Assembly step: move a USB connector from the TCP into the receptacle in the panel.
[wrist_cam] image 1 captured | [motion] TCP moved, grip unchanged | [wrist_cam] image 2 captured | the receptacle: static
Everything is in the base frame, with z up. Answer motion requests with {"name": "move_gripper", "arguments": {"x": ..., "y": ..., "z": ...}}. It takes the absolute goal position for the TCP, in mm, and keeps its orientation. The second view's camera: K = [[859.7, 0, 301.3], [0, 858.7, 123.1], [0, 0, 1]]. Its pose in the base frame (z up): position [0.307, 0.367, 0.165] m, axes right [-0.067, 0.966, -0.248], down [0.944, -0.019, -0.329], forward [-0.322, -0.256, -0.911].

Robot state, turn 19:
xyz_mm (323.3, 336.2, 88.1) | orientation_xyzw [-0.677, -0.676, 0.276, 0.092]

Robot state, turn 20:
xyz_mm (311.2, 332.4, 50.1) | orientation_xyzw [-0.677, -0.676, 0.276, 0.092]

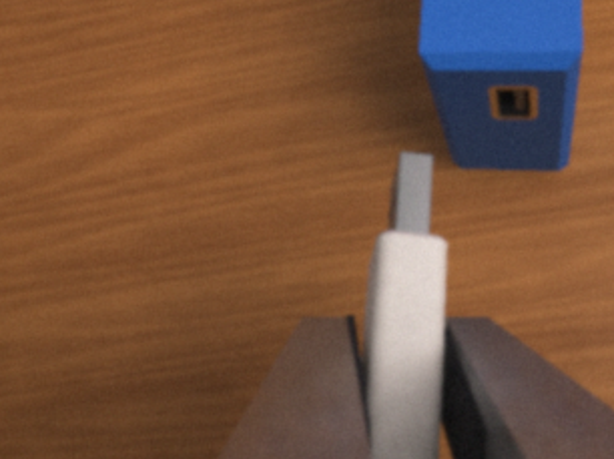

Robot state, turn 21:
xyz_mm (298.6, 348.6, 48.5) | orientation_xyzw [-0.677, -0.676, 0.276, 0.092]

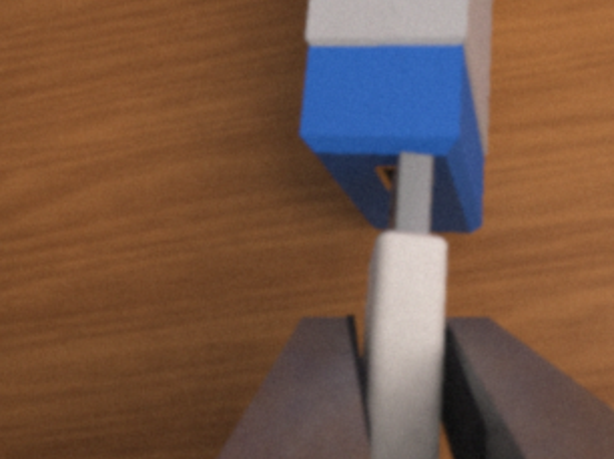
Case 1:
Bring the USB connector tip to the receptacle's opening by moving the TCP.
{"name": "move_gripper", "arguments": {"x": 297.6, "y": 346.3, "z": 39.6}}
